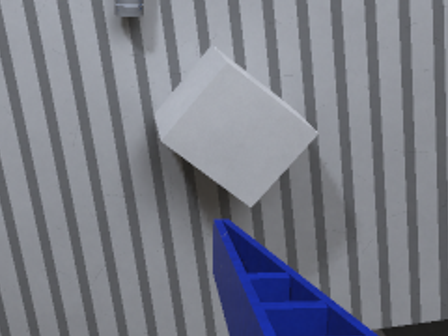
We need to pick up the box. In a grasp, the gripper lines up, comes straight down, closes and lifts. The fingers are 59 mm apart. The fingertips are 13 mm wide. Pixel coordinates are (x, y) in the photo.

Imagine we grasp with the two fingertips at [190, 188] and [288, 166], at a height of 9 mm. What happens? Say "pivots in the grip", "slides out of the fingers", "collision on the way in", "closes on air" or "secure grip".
slides out of the fingers
